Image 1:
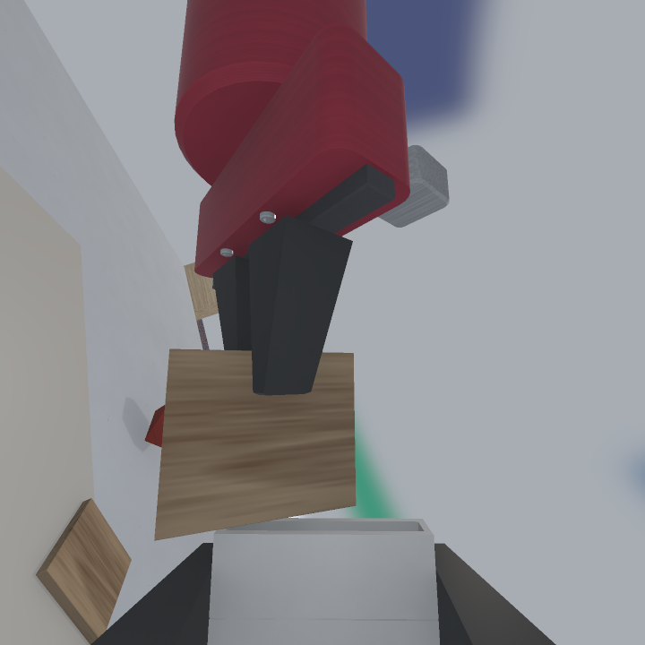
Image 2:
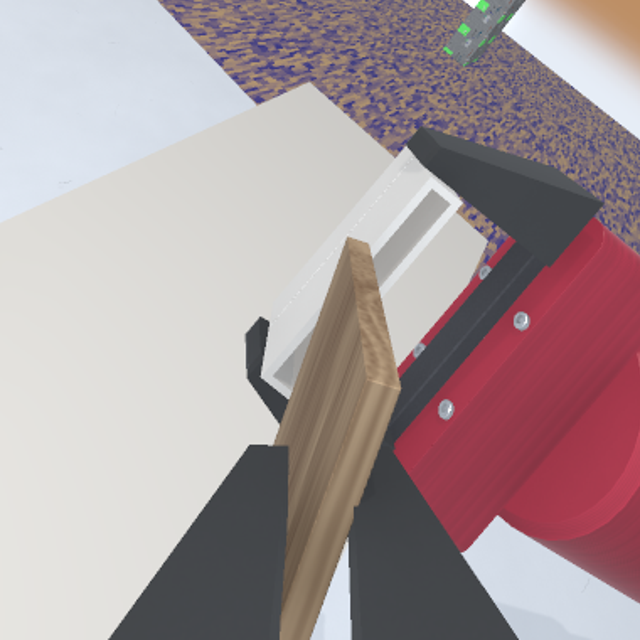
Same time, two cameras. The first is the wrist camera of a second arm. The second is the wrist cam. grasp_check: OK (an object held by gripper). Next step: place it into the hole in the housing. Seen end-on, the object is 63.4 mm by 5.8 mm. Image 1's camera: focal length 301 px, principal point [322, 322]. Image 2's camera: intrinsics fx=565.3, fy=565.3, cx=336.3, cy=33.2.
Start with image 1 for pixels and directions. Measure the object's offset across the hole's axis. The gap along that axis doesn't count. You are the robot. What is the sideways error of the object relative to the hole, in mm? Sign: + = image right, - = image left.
-19.2 mm
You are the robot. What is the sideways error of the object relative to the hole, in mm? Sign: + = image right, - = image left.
-19.2 mm
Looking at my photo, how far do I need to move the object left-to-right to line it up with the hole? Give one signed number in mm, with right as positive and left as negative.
+19.2 mm
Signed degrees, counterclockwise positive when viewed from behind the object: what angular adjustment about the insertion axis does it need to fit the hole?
-21
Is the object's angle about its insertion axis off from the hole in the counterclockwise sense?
Yes.
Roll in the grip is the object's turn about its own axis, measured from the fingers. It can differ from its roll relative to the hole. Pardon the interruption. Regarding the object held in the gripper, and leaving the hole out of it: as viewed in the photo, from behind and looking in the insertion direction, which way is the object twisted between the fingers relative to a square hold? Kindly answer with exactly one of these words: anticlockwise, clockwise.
clockwise
